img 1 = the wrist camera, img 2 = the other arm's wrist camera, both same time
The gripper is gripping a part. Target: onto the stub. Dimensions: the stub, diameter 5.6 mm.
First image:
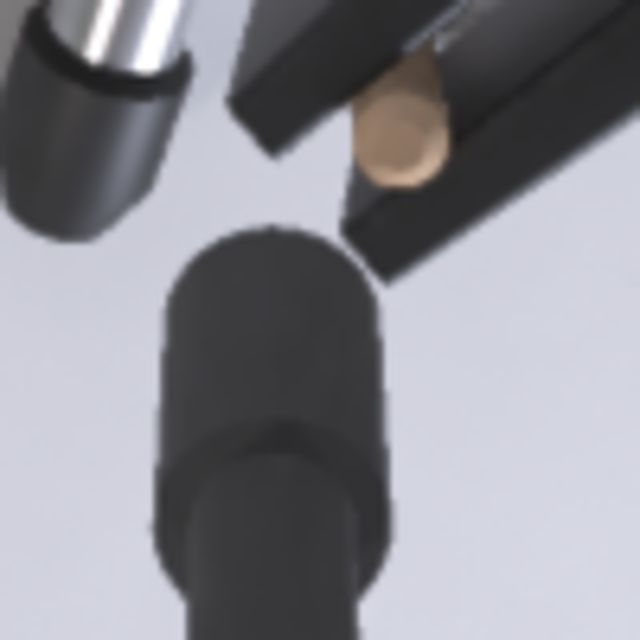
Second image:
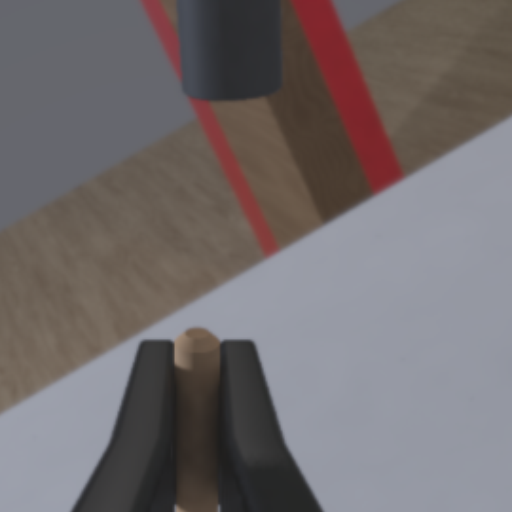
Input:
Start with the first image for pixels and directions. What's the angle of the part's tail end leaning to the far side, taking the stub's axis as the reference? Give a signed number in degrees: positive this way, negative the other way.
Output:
5
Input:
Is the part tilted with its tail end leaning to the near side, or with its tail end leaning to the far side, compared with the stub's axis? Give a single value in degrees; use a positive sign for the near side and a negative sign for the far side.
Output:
-5
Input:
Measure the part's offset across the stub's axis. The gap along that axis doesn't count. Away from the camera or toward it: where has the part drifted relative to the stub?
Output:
Away from it
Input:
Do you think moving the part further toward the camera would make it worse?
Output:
No
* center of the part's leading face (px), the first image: (272, 325)
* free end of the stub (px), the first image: (400, 147)
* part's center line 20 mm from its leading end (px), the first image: (272, 494)
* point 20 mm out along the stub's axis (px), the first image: (411, 255)
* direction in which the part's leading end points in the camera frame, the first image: [0.02, -0.54, 0.84]
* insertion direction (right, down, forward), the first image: [0.01, -0.47, 0.88]
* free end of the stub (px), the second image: (197, 332)
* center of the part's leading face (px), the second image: (232, 89)
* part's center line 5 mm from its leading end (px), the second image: (230, 44)
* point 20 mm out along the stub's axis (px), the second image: (197, 175)
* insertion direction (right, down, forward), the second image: [0.00, 0.84, 0.54]
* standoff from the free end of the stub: 2.8 cm
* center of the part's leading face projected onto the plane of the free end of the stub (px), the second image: (228, 308)
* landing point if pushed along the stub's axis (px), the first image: (271, 168)
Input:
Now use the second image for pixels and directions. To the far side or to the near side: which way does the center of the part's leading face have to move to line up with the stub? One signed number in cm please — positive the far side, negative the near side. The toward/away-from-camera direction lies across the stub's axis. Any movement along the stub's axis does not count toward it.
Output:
-0.7
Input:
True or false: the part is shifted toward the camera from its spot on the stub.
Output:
False
